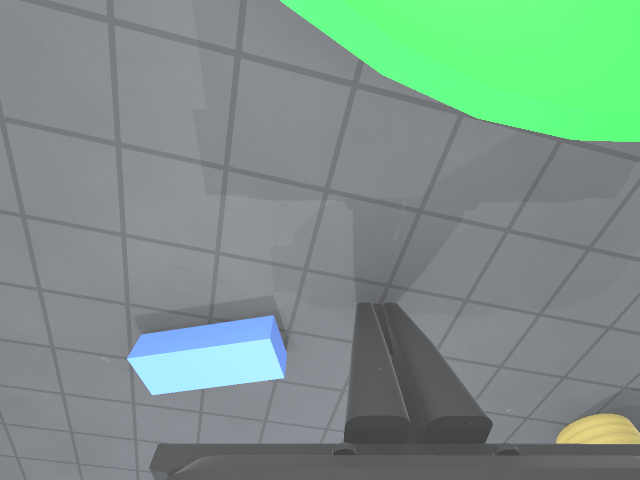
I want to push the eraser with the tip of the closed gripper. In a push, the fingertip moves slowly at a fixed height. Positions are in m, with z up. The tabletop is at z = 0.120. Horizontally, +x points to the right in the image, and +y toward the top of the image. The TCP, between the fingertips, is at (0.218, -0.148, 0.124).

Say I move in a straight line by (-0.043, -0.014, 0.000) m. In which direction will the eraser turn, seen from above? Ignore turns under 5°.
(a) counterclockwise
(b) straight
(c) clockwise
b

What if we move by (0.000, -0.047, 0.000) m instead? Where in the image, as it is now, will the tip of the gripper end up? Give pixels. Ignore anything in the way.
(367, 389)
